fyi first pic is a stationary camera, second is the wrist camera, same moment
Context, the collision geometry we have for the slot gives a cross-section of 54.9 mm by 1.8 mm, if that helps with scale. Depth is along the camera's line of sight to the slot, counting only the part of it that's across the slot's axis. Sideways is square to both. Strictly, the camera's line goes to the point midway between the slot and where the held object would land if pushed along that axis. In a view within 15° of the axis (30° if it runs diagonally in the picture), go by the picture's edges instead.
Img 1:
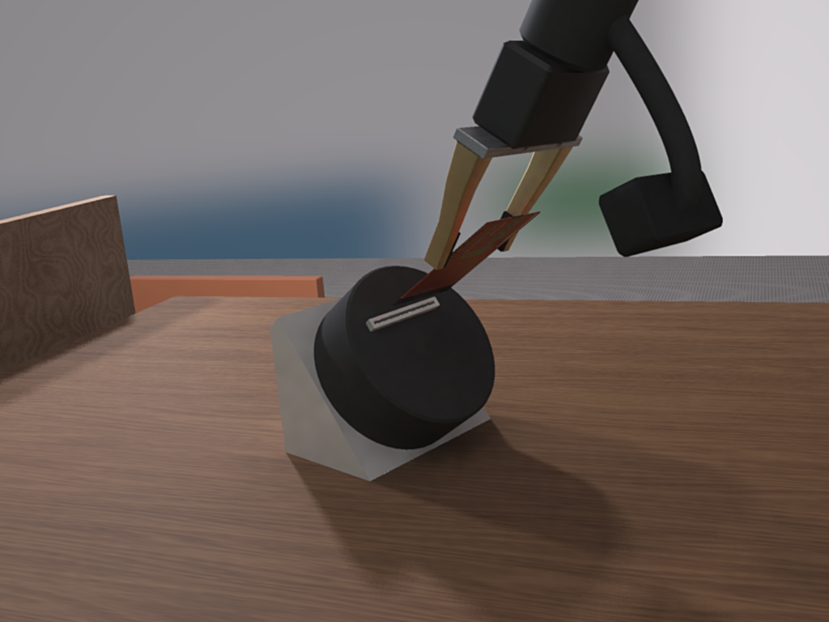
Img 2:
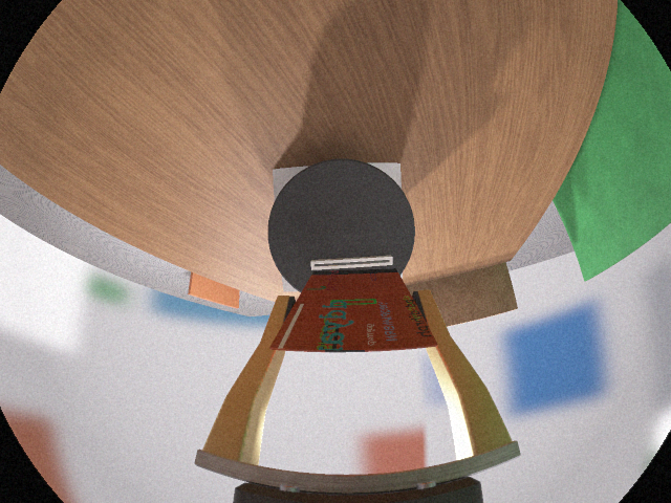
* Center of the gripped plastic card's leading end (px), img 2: [354, 270]
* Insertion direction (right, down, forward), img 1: [-0.53, 0.49, 0.69]
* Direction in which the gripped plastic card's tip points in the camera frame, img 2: [0.06, -0.21, 0.98]
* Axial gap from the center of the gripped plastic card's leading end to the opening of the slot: 17 mm
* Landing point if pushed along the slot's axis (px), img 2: [352, 263]
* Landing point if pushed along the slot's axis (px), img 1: [405, 311]
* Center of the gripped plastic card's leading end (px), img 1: [420, 297]
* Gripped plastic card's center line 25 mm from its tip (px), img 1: [446, 275]
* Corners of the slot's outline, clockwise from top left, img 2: [314, 264], [388, 259], [388, 262], [315, 266]
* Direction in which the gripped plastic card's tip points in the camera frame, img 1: [-0.60, 0.51, 0.62]
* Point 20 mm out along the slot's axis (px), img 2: [355, 271]
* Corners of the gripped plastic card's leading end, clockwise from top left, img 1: [393, 304], [445, 289], [446, 291], [394, 306]
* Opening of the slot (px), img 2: [352, 263]
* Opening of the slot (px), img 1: [405, 311]
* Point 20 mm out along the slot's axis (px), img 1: [423, 295]
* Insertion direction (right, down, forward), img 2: [-0.04, -0.20, 0.98]
